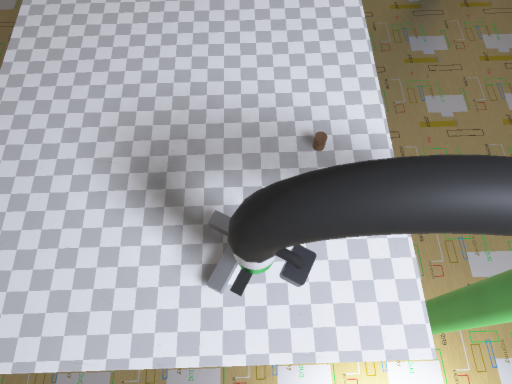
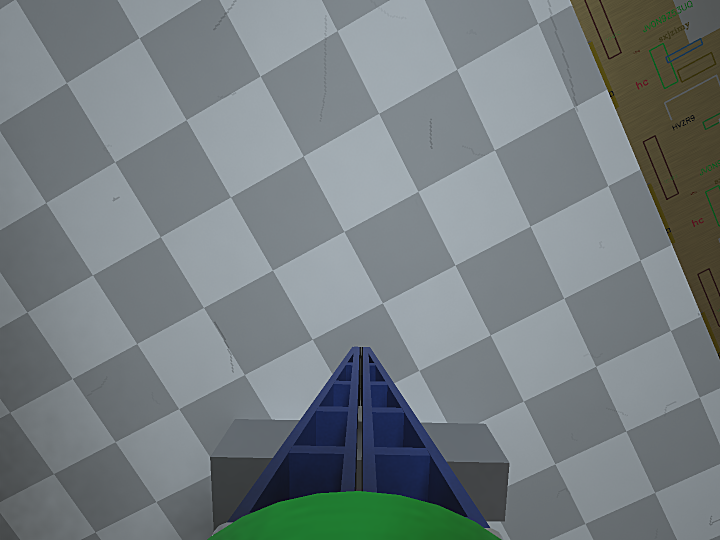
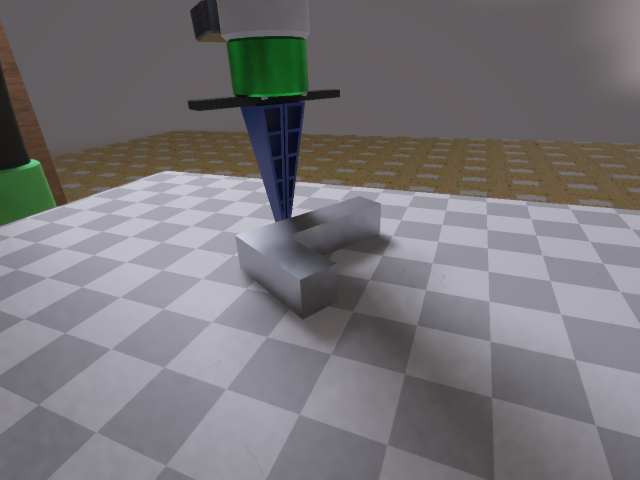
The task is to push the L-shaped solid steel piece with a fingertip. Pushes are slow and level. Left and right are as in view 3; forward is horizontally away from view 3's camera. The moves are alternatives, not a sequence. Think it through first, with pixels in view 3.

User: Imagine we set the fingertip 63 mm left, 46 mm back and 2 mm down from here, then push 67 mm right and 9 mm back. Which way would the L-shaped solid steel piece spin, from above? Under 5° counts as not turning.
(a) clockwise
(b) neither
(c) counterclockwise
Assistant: Center of mass: (309, 244)
Path: (197, 252) to (281, 254)
Looking along the push, its line passes 2 mm right of the center of mass.
The fingertip meets that side 44° from head-on, so it slides along it, and the force ends up right of the center of mass.
That turns it counterclockwise.
Answer: c

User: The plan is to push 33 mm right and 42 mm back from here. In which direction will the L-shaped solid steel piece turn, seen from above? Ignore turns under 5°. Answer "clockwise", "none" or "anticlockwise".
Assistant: Center of mass: (309, 244)
Path: (283, 224) to (320, 243)
Looking along the push, its line passes 14 mm left of the center of mass.
Pushing on the left turns it clockwise.
Answer: clockwise

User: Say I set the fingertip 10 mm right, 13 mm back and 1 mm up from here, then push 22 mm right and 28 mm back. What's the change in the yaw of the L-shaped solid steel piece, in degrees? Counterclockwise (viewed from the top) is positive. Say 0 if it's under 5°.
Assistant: Center of mass: (309, 244)
Path: (293, 228) to (318, 241)
Looking along the push, its line passes 14 mm left of the center of mass.
Pushing on the left turns it clockwise.
Answer: -9
